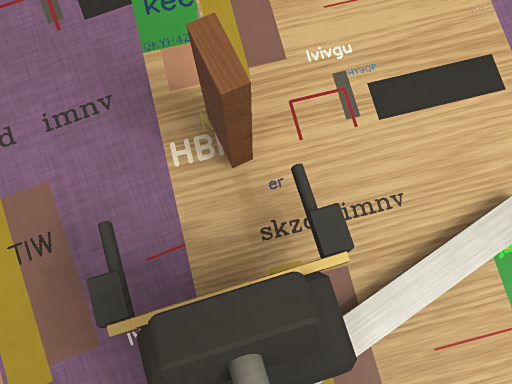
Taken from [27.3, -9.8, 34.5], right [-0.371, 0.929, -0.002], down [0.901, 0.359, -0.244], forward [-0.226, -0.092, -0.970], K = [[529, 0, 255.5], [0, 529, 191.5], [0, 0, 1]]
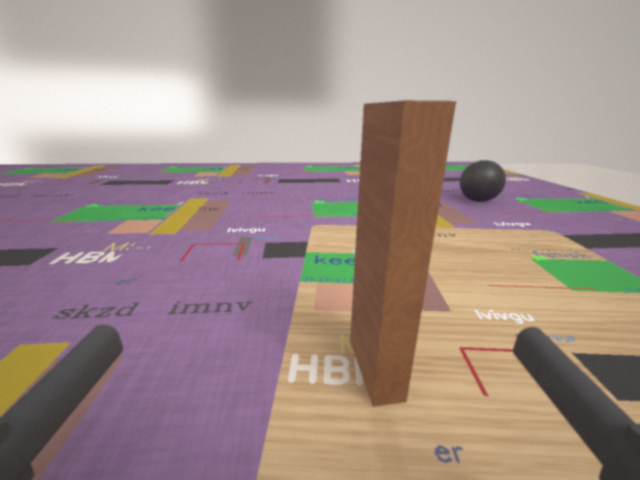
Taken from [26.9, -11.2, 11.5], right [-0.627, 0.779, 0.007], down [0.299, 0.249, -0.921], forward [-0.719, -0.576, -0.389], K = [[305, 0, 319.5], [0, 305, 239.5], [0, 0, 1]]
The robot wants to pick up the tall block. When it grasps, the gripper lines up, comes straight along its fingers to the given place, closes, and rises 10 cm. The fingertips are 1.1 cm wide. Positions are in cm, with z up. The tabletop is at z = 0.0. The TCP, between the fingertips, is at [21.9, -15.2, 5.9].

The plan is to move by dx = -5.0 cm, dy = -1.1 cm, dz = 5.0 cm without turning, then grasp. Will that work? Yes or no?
Yes
